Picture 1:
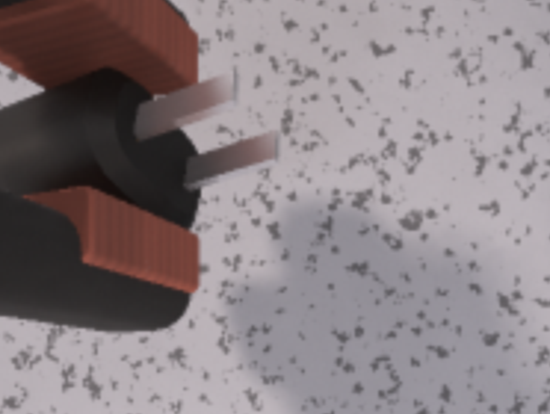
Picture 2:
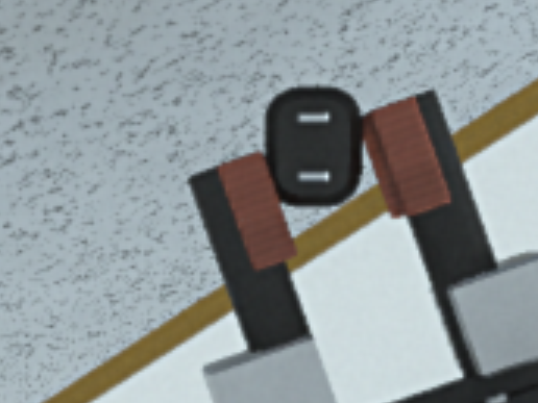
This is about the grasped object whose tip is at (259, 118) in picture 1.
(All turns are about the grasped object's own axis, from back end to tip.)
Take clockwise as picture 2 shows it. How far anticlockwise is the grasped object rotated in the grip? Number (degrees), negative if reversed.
-19
